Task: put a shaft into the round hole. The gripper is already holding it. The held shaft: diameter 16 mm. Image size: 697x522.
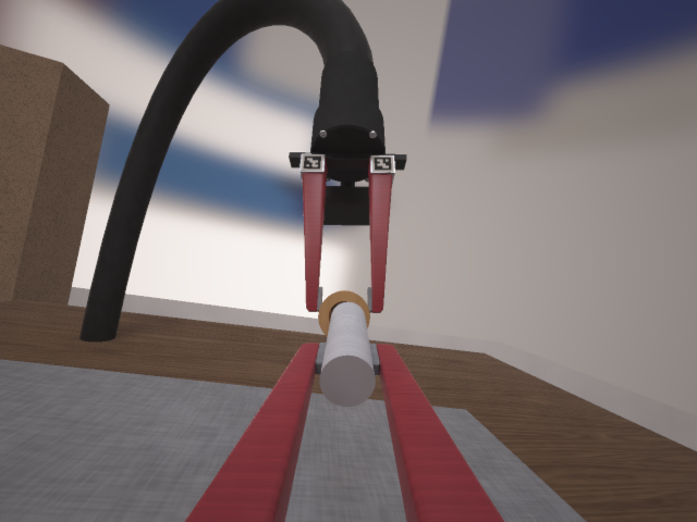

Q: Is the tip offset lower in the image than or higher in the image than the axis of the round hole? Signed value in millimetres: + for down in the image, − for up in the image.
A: -0.8

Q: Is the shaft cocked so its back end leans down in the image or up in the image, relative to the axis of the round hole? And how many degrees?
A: Down, 14°

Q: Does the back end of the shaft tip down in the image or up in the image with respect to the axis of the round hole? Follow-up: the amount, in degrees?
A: Down, 14°

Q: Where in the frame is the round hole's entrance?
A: (344, 316)

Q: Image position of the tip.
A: (348, 318)

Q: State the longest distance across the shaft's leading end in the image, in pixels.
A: 34 px

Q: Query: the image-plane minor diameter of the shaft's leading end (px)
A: 32 px

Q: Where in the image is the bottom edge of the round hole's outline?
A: (344, 332)

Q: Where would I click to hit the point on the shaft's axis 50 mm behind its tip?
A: (347, 380)

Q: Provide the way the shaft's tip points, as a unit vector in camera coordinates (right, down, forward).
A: [0.00, -0.15, 0.99]

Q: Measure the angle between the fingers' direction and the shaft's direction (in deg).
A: 0°

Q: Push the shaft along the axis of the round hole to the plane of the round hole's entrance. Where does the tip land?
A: (348, 315)

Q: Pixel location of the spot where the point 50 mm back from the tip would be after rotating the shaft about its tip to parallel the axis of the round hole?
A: (348, 337)
